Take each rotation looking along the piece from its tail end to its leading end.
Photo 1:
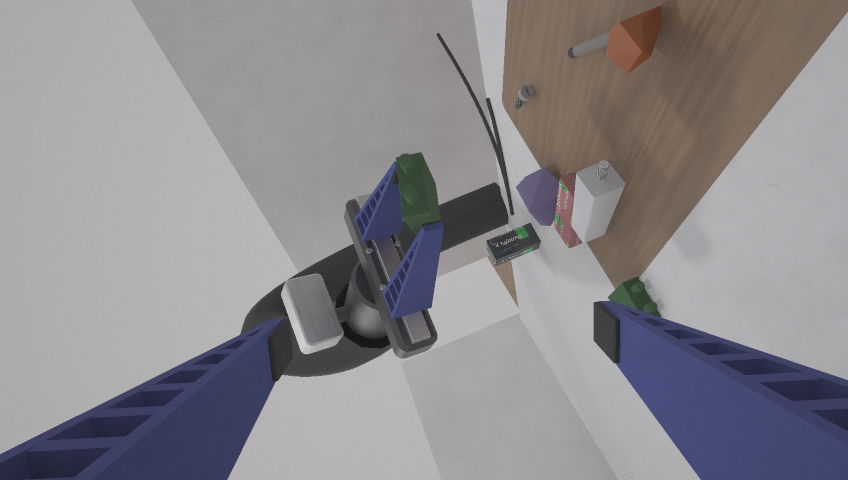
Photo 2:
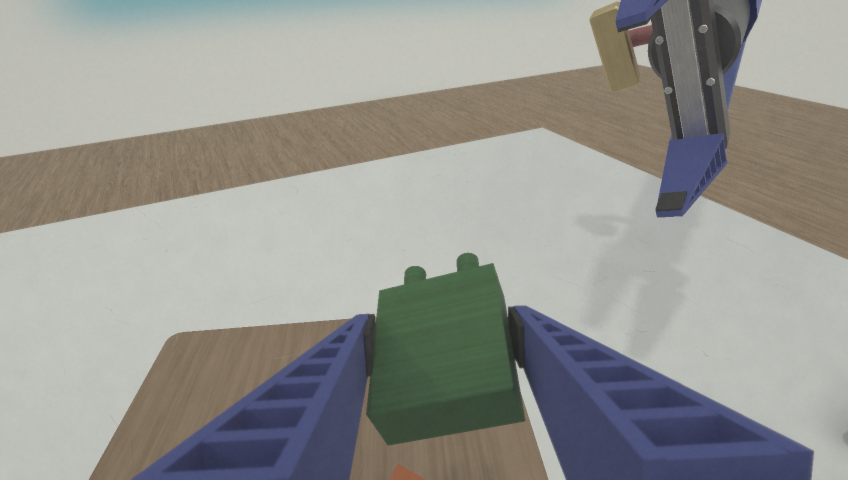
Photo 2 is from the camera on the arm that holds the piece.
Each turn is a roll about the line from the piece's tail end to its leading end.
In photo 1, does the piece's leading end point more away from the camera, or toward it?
Toward
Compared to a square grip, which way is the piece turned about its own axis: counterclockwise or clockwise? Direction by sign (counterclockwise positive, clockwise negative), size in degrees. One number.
+16
